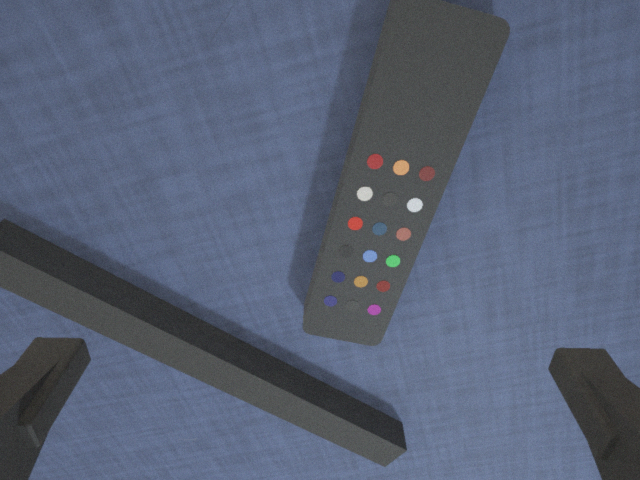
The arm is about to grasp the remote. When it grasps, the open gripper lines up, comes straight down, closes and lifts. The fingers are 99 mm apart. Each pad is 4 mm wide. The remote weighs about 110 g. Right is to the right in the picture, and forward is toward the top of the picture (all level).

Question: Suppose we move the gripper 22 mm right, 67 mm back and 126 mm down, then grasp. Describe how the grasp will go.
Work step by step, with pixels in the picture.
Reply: Open fingertips: [271, 271] and [460, 274]
Their height above the table: 12 mm
Way in: clear.
The fingers overlap it by 7 mm from their tips.
Width at the pads: 46 mm
Once gripped, the pads press on it about 10° from head-on.
Weight: about 110 g
Center of mass: [385, 198], 44 mm horizontally from the middle of where it's gripped
The pads can hold that.
Answer: It's held firmly, and lifts cleanly.
